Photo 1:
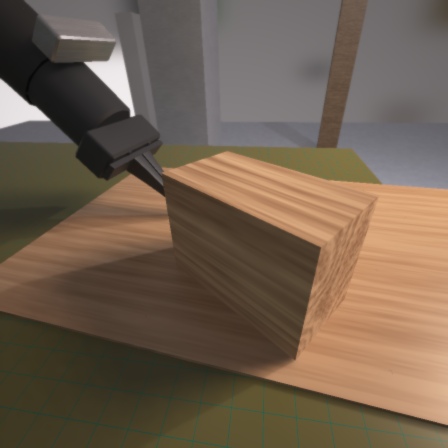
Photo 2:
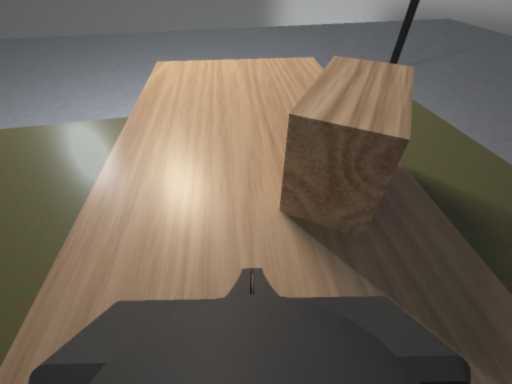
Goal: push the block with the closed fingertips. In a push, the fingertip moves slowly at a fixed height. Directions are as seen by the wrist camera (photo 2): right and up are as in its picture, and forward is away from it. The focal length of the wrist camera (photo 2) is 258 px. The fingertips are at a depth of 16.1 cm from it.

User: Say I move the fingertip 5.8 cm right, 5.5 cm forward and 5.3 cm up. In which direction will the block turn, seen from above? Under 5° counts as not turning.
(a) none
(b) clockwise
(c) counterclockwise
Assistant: a
